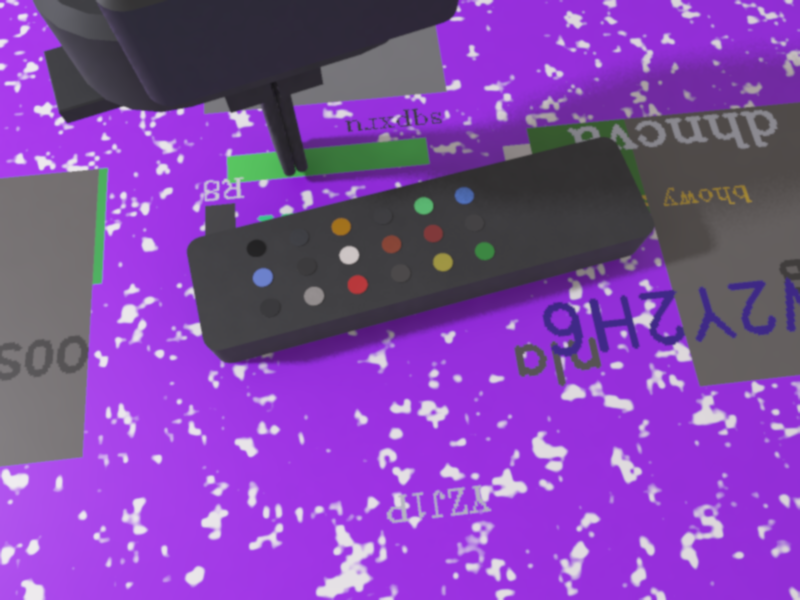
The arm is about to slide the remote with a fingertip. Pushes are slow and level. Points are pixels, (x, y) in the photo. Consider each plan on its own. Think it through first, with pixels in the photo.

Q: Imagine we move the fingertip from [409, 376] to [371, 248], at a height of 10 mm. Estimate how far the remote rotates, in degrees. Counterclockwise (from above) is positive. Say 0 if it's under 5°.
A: Center of mass: [421, 246]
Looking along the push, its line passes 19 mm left of the center of mass.
Pushing on the left turns it clockwise.
Answer: -22

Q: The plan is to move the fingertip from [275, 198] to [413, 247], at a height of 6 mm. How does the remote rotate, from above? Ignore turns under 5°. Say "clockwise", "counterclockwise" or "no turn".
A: Center of mass: [421, 246]
The line of the push goes through the center of mass.
The fingertip meets that side 53° from head-on, so it slides along it, and the force ends up right of the center of mass.
That turns it counterclockwise.
Answer: counterclockwise
